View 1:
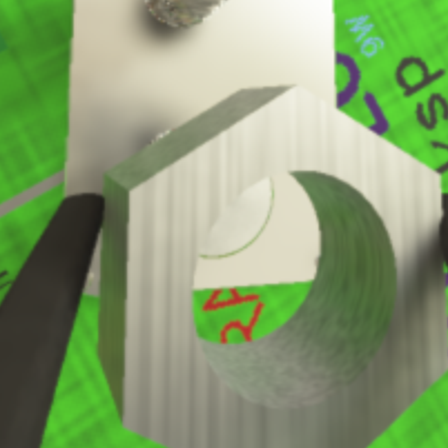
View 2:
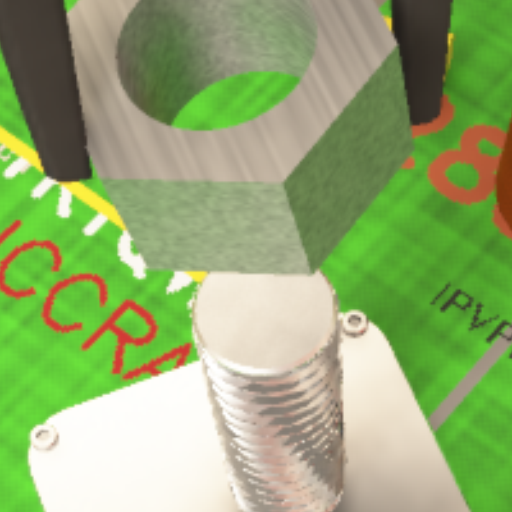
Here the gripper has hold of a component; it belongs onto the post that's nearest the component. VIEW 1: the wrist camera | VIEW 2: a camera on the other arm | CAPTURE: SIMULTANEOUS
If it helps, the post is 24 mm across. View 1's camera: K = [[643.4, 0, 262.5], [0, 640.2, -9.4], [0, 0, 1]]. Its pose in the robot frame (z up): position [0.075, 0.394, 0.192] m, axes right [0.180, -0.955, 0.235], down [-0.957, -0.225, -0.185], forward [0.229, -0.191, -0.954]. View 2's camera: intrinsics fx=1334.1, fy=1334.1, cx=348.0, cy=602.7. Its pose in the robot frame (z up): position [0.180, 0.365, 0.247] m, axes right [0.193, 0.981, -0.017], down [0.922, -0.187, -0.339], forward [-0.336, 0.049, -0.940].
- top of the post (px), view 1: (216, 195)
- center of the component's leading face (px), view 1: (240, 248)
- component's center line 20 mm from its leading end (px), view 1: (299, 284)
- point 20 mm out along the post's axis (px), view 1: (236, 210)
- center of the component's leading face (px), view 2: (251, 148)
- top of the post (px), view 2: (264, 307)
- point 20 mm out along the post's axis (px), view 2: (253, 231)
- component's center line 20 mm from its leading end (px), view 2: (216, 45)
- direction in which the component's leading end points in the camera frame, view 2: [0.14, 0.30, 0.94]
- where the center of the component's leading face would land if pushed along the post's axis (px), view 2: (269, 287)
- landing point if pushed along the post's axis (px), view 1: (205, 213)

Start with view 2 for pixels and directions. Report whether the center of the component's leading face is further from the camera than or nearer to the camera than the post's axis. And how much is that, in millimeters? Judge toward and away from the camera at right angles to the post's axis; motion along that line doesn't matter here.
further, 3.6 mm

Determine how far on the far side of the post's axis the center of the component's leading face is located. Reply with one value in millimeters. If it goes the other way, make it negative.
+3.6

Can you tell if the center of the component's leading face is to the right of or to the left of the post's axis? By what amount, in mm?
right, 1.3 mm

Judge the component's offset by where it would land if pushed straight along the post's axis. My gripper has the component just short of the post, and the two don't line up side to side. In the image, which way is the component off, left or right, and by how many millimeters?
Right, 1.3 mm

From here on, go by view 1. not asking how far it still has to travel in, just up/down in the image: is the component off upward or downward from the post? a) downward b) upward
a

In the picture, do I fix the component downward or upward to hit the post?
Fix it upward in the picture.

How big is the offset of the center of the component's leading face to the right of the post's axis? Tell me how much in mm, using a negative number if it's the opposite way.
-2.1
